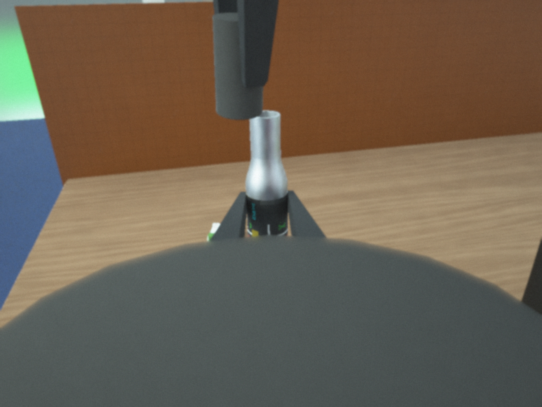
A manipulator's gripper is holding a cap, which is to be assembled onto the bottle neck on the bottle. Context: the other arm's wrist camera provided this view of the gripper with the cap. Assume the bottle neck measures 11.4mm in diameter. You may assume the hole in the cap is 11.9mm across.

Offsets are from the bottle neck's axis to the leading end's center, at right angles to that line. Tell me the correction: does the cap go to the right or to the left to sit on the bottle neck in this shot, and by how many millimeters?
To the right, 8.8 millimeters

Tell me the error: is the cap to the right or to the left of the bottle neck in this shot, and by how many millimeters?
To the left, 8.8 millimeters

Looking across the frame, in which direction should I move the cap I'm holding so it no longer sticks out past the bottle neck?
To the right.

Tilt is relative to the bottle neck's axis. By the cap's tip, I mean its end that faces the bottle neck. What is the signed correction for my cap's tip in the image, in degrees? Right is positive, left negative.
3°

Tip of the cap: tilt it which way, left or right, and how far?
3° to the right

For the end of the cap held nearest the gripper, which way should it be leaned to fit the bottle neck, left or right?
left

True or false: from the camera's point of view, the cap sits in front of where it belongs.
True

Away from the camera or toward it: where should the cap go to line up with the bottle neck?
Away from it

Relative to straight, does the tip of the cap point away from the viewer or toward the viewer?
away

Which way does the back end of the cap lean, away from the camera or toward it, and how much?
Toward the camera, 7 degrees.

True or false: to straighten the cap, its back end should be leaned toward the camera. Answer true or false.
false
